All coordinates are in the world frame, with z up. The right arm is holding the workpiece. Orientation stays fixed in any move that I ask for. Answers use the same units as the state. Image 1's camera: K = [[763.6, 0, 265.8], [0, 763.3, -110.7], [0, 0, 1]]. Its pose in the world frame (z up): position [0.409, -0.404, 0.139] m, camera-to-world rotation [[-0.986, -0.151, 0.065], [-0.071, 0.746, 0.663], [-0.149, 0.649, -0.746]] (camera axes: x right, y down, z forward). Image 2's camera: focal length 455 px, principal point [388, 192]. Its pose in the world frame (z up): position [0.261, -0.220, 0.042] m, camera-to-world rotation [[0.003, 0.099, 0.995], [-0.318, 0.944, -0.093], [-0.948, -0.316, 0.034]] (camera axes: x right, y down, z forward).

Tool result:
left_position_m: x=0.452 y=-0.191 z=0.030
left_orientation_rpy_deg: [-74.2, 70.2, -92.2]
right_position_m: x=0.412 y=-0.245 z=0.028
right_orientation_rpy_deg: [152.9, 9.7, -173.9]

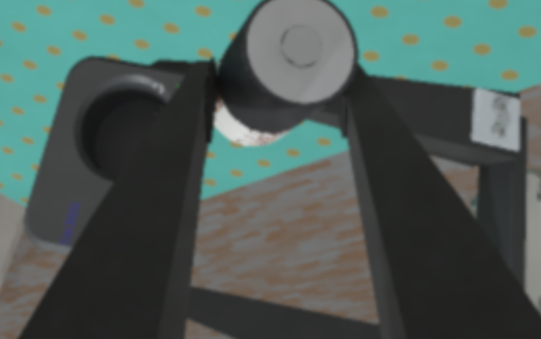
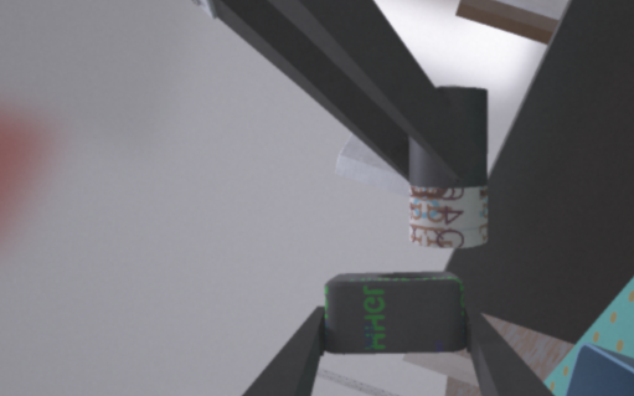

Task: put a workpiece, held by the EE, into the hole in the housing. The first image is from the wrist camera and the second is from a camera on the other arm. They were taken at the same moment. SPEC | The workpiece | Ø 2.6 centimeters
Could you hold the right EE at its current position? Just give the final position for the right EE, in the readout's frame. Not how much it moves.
x=0.412 y=-0.245 z=0.028
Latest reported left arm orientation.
[-74.2, 70.2, -92.2]
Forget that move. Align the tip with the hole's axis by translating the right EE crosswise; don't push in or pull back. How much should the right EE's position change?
x=0.034 y=0.004 z=0.010
